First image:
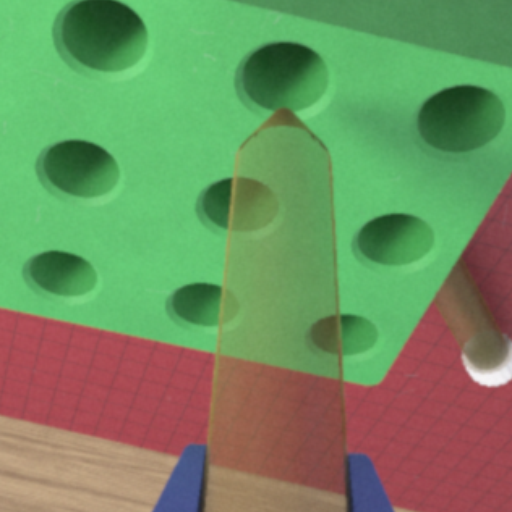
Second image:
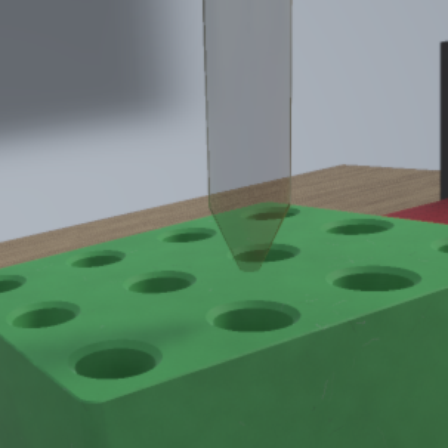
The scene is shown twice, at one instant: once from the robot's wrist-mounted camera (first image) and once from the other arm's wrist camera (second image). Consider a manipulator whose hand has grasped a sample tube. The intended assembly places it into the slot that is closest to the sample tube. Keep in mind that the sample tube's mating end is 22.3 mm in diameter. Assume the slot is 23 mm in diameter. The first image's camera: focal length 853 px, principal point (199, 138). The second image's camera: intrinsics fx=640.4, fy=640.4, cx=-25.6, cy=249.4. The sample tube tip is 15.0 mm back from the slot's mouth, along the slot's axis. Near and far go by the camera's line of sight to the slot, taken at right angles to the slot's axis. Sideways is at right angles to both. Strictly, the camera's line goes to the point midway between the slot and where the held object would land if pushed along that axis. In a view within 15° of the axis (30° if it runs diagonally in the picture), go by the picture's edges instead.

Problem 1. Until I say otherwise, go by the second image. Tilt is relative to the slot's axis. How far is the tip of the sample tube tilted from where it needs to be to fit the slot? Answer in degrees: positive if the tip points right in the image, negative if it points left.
-3°

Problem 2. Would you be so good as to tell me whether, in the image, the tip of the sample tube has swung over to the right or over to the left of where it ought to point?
It has swung 3° over to the left.

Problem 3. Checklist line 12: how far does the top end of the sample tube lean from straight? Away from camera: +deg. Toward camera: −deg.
-2°

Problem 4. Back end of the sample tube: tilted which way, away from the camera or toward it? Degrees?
Toward the camera, 2°
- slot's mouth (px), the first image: (285, 82)
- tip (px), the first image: (284, 116)
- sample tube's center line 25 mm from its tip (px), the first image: (282, 178)
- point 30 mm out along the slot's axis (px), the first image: (282, 156)
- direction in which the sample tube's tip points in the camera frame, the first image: [0.09, -0.58, 0.81]
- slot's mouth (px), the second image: (251, 315)
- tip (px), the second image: (249, 269)
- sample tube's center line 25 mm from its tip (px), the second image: (248, 188)
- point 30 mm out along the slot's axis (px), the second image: (245, 221)
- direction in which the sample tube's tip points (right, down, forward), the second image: [0.13, 0.95, 0.28]
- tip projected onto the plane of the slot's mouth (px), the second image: (252, 315)
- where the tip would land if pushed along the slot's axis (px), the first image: (285, 81)
